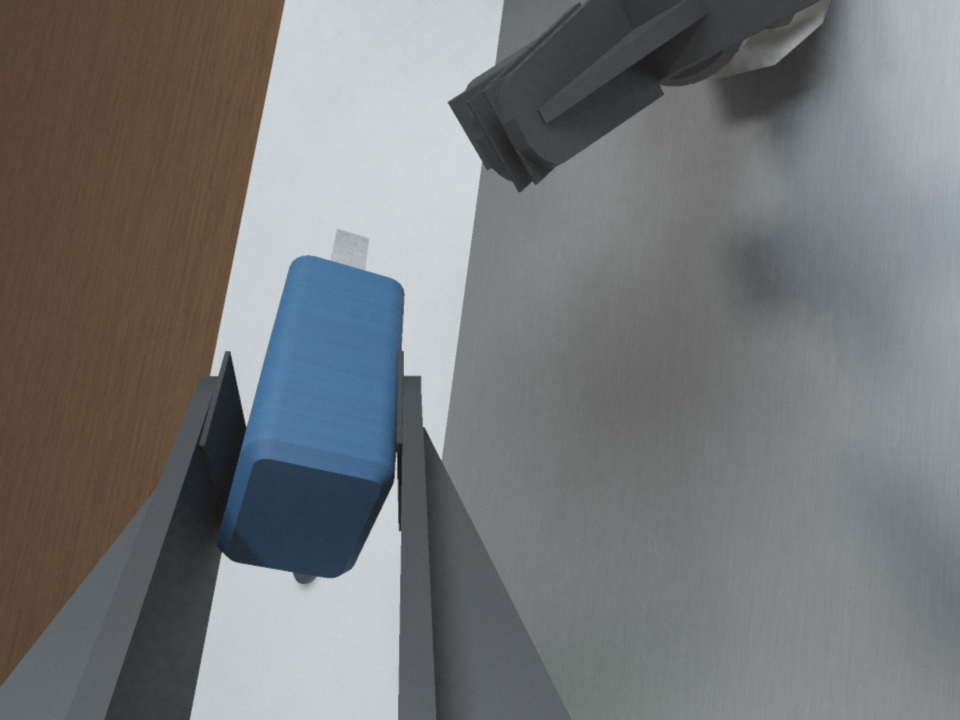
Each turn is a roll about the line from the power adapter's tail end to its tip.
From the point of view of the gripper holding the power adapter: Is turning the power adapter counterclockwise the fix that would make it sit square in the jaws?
yes
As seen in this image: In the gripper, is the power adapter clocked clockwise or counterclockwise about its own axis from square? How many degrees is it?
18.0° clockwise
